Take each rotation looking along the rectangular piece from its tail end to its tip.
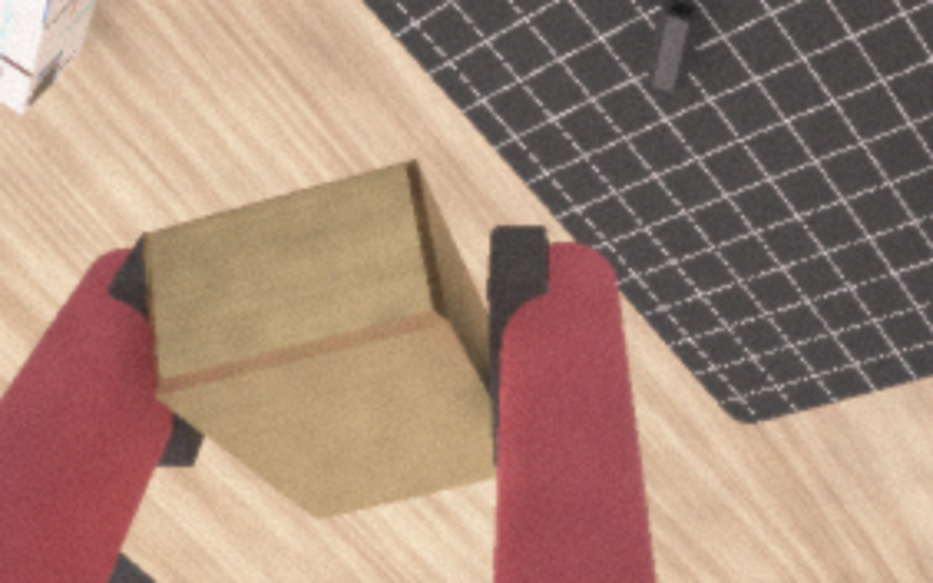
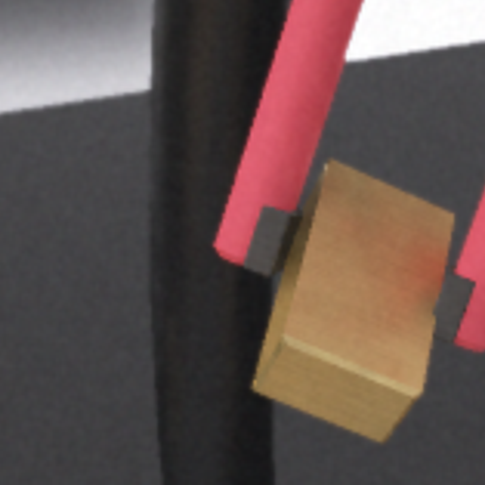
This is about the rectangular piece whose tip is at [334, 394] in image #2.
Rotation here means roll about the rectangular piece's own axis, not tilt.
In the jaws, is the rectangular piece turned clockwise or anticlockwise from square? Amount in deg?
anticlockwise, 11.6°
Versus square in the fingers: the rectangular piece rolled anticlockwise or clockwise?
anticlockwise
